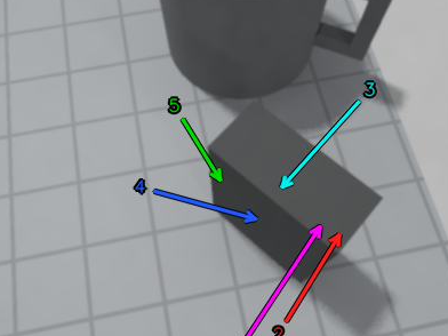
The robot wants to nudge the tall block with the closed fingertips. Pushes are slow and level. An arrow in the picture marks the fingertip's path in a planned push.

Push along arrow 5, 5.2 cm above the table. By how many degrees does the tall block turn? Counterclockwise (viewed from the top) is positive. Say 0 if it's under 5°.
17
